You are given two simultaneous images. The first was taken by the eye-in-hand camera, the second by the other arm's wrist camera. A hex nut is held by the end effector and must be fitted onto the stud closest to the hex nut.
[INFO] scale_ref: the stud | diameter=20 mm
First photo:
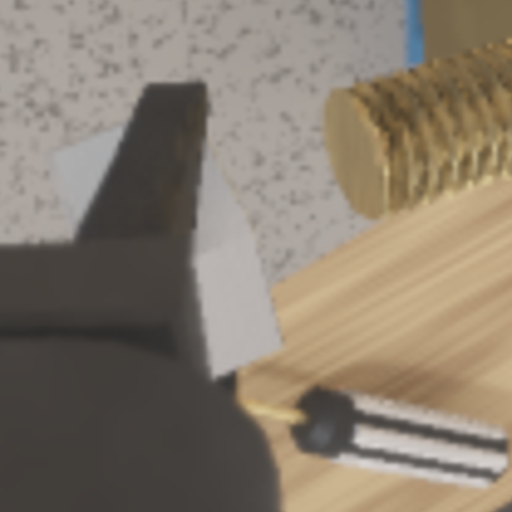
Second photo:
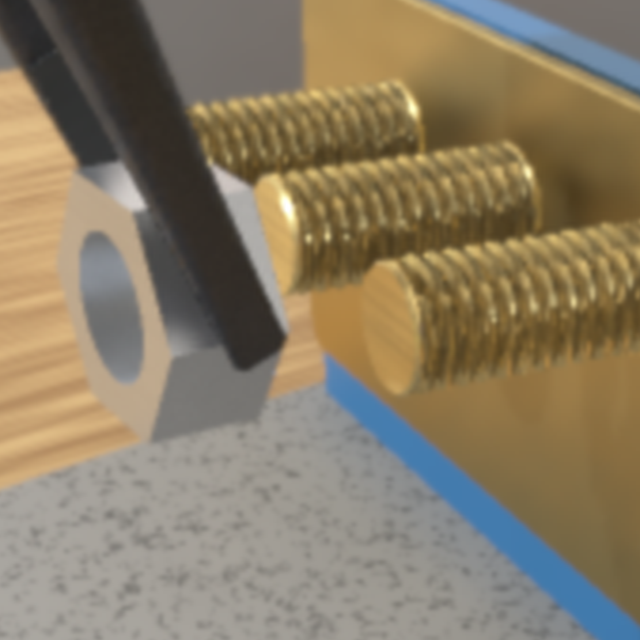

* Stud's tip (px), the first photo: (350, 156)
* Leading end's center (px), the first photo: (220, 220)
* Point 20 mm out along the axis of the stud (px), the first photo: (216, 197)
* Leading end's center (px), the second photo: (226, 284)
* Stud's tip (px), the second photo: (387, 329)
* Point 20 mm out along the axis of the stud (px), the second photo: (255, 352)
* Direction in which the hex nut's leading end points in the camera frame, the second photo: [0.86, -0.27, 0.44]
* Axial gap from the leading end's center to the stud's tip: 22.7 mm
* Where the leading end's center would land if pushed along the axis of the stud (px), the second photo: (378, 260)
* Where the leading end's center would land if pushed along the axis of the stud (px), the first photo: (381, 169)

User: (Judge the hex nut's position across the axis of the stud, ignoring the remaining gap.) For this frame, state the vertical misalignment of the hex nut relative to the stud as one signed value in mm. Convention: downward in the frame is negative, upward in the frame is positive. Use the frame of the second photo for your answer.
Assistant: +9.7 mm

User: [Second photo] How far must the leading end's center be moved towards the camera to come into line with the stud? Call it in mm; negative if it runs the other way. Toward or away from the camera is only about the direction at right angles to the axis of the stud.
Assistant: -0.8

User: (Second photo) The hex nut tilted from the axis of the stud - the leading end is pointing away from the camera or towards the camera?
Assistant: Away

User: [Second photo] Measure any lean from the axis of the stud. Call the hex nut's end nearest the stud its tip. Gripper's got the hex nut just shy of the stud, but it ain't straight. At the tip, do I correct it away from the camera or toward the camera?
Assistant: Toward

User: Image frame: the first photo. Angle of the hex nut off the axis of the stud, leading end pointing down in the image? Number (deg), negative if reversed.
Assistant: -5.0

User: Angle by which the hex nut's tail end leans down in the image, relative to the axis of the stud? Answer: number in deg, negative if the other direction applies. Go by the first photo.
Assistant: 5.0
